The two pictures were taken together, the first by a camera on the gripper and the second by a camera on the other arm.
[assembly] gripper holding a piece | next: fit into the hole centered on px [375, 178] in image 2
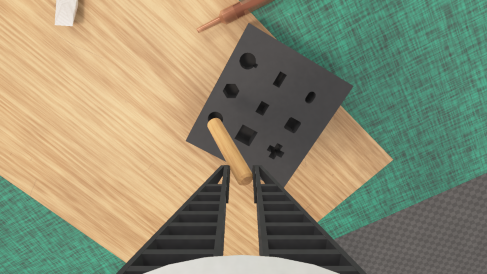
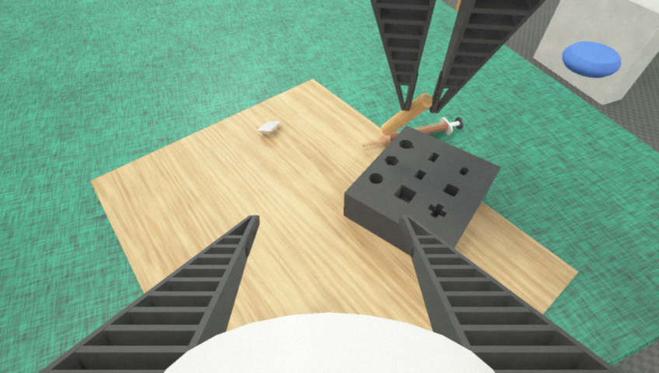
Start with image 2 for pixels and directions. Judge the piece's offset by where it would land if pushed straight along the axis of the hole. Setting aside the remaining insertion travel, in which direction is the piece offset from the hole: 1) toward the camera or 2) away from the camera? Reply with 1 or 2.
2
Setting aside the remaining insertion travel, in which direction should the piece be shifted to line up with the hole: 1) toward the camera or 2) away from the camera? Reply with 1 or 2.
1
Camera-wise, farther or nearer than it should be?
Farther
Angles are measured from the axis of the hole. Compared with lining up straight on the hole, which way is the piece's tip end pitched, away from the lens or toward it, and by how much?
Away from the lens, 22°
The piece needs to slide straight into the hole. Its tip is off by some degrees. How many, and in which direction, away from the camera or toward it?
22 degrees, away from the camera.
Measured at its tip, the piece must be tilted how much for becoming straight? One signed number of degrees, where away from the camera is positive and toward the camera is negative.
-22°
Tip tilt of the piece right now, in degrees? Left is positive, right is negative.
+25°
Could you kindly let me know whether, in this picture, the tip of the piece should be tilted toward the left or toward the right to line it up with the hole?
The tip should be tilted toward the right.
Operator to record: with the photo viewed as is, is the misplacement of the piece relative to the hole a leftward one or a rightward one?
Rightward
